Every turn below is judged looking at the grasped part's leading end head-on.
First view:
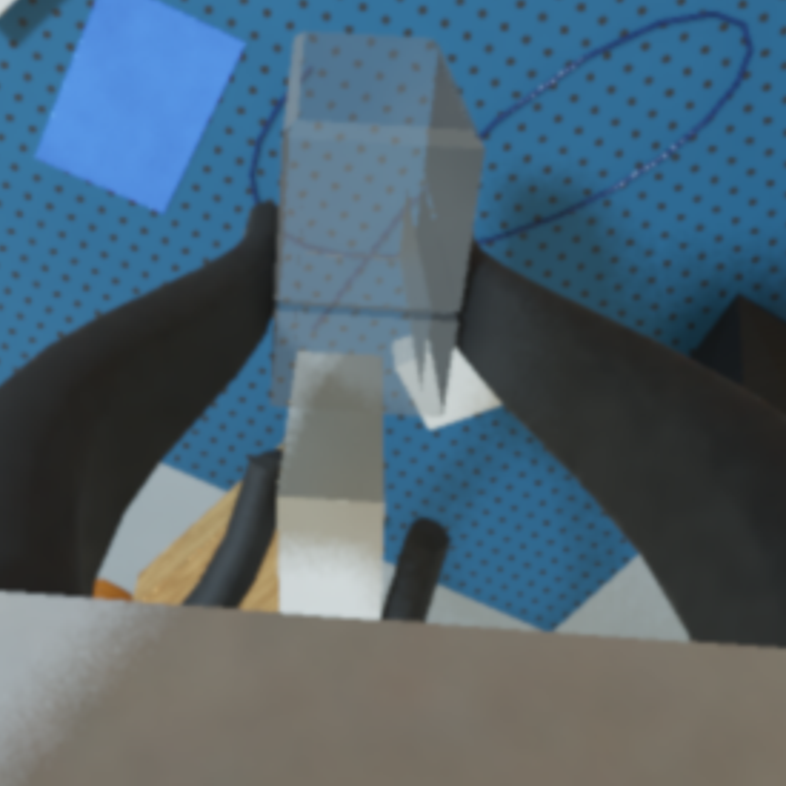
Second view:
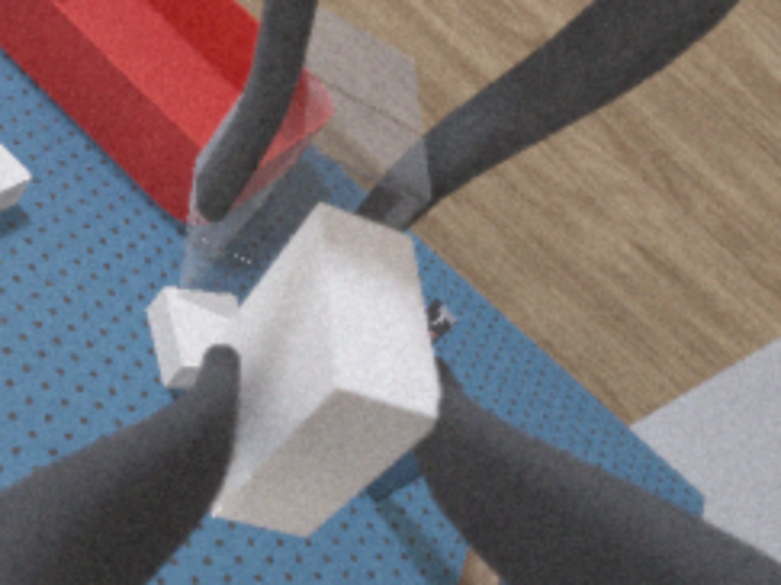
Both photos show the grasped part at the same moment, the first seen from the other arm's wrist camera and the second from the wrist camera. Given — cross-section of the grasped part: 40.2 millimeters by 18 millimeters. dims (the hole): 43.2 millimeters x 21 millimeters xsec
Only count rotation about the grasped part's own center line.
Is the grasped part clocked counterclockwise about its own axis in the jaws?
Yes
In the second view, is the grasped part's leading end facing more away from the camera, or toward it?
Away
